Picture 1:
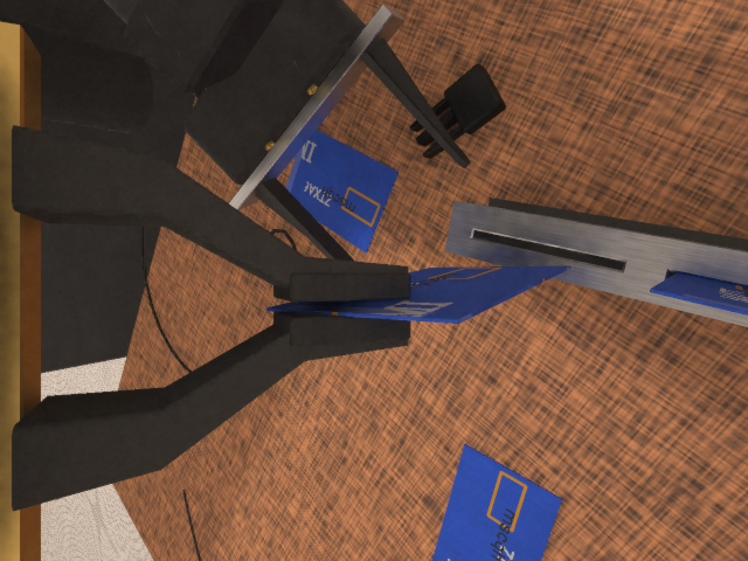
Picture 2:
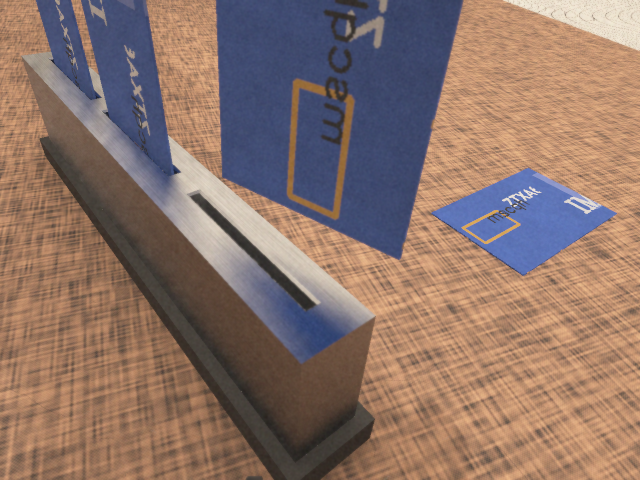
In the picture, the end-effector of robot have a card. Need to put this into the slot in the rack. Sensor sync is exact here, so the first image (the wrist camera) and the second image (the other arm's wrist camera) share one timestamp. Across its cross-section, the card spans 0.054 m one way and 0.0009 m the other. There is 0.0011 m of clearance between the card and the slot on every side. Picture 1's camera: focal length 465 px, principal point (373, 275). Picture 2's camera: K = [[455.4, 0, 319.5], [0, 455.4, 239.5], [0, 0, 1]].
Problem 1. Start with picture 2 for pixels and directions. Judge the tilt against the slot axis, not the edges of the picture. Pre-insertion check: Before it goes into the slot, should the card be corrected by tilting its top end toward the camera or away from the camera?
Its top end should be tilted 4.2° toward the camera.
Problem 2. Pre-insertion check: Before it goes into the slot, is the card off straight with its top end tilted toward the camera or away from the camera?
Its top end is tilted 4.2° away from the camera.
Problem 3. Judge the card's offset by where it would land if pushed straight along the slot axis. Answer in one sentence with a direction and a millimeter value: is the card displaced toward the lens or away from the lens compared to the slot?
It is displaced 3.9 mm toward the lens.
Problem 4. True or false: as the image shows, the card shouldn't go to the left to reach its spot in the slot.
False
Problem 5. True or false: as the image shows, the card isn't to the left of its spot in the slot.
True
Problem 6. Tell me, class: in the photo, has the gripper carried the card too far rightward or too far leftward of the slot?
It has carried it too far rightward.
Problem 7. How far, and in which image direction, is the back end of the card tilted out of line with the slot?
1.9° to the right
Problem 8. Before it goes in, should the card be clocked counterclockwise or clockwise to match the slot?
clockwise
